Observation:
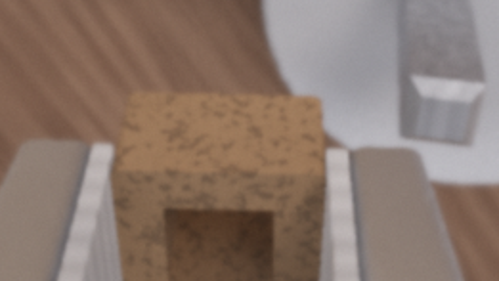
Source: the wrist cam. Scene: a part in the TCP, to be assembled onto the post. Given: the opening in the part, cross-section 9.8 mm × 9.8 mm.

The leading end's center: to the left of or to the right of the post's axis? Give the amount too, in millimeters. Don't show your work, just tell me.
22.3 mm left
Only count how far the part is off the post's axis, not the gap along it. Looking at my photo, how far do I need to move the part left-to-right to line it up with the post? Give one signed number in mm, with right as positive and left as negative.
+22.3 mm
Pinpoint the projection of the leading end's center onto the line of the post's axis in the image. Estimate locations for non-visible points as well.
[449, 190]
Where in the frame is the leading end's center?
[226, 165]
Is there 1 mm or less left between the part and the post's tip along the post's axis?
no
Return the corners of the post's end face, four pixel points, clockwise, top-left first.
[422, 96], [470, 102], [462, 141], [415, 136]
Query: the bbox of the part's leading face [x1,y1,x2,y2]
[127, 90, 322, 232]
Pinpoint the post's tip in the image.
[442, 119]
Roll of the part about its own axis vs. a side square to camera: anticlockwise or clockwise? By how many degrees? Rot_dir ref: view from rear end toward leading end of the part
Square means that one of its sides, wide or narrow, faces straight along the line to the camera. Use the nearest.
4° anticlockwise
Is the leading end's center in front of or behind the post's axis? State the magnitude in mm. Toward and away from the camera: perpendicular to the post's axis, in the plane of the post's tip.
0.5 mm in front
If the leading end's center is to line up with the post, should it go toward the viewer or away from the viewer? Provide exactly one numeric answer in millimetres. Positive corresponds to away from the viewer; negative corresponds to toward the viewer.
0.5
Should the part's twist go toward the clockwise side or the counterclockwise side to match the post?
clockwise
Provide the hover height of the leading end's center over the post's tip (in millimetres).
13.3
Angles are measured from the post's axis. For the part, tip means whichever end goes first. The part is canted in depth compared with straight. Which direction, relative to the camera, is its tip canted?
Toward the camera
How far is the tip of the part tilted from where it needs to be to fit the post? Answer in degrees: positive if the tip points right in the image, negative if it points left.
-6°
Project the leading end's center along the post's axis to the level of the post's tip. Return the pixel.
[244, 98]
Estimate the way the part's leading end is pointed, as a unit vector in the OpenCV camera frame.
[0.03, -0.59, 0.81]
